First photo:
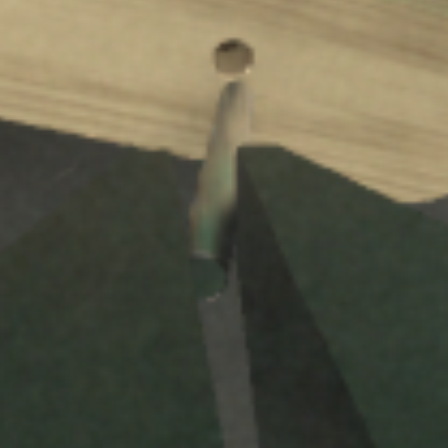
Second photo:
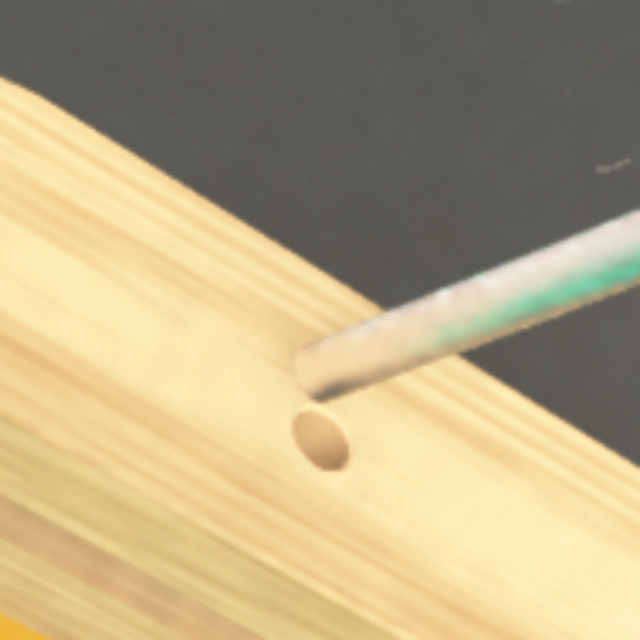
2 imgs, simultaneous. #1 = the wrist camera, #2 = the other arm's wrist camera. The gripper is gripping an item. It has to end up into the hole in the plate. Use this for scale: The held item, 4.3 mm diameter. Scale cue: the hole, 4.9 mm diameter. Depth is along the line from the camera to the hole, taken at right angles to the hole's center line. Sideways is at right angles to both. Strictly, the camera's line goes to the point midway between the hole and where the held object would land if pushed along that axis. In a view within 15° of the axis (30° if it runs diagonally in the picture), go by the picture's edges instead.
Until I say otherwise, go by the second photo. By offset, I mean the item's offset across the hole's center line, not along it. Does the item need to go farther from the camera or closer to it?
Closer to the camera, by 3.0 mm.
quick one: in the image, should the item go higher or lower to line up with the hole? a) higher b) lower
b
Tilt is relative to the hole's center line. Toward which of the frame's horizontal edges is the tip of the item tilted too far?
Toward the top edge
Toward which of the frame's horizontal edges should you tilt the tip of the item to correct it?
Toward the bottom edge
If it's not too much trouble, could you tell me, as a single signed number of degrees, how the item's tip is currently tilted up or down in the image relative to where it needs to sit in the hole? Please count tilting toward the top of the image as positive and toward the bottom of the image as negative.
+15°
